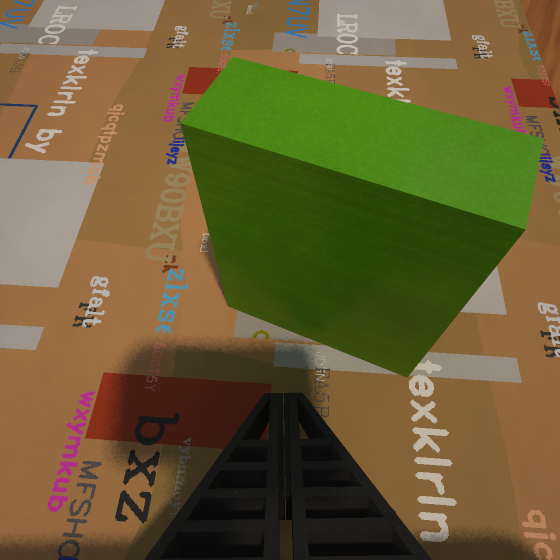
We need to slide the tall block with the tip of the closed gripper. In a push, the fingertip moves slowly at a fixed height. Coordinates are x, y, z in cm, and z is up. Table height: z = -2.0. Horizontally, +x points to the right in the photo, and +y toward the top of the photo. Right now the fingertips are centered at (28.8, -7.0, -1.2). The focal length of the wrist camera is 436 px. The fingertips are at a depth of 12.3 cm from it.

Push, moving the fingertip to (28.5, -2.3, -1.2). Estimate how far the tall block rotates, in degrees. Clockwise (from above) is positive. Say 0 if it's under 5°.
34
